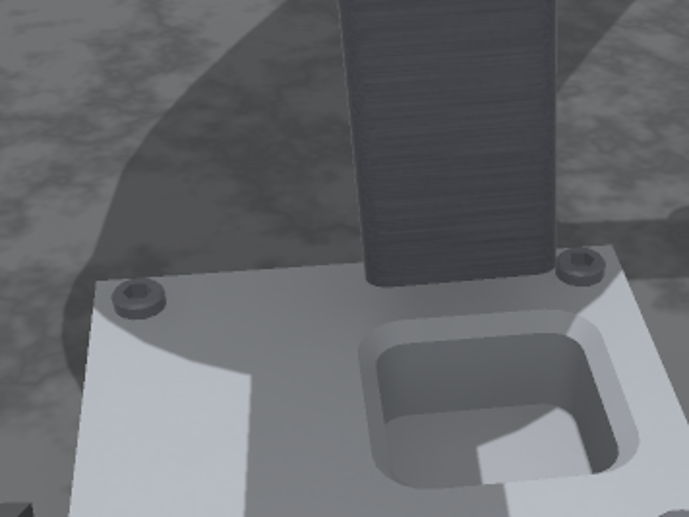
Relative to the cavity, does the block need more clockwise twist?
No.
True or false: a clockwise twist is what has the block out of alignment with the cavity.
True
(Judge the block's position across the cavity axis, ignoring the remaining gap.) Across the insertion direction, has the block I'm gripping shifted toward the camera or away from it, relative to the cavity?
It has shifted away from the camera.
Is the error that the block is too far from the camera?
Yes
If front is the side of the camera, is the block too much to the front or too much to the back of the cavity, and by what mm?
Too much to the back, 21.3 mm.
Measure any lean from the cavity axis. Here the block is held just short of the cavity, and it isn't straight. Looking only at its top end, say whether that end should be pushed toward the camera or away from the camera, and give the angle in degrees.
Toward the camera, 8°
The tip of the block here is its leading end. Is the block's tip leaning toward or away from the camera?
It's leaning toward the camera.
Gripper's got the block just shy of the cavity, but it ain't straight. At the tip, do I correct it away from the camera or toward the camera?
Away
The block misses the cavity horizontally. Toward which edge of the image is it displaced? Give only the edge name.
left
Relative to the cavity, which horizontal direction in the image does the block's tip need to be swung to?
Left
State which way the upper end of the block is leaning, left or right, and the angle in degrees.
Left, 4 degrees
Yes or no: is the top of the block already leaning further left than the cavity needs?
yes
